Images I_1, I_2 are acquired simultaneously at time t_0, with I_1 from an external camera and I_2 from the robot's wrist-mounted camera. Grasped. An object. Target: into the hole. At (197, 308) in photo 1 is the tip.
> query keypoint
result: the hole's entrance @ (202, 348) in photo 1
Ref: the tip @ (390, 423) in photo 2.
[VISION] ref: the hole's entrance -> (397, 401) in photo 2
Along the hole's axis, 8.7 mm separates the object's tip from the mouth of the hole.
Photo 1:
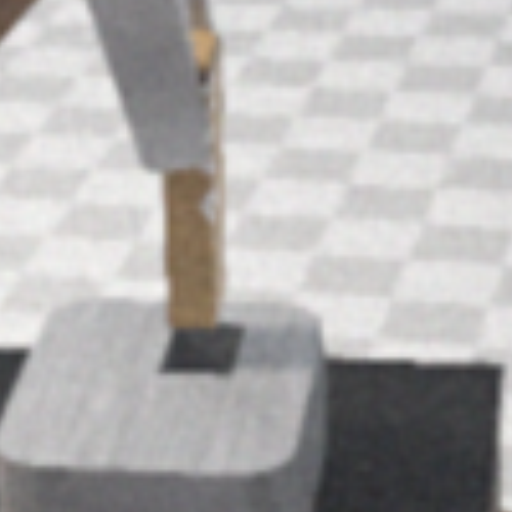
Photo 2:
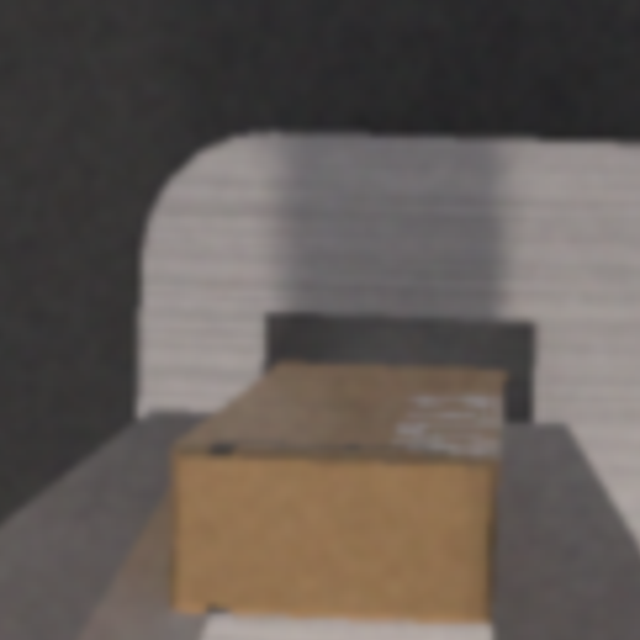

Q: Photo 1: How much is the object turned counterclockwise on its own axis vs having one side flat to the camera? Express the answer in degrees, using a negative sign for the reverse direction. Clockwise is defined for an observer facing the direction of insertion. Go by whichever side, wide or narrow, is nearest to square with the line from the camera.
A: -8
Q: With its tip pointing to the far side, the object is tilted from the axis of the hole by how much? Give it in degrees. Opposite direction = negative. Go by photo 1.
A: 0
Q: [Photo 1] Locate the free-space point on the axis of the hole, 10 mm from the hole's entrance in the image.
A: (201, 302)
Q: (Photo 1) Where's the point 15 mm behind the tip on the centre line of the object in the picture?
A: (195, 239)
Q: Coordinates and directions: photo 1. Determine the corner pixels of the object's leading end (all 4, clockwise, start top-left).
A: (181, 289), (224, 291), (213, 327), (169, 326)
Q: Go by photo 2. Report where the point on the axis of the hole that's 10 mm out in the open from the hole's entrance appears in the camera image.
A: (390, 414)
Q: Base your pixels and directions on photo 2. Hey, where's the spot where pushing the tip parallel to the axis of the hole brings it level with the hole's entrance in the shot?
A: (396, 412)
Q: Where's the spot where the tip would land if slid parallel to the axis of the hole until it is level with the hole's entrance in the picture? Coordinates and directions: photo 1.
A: (198, 347)
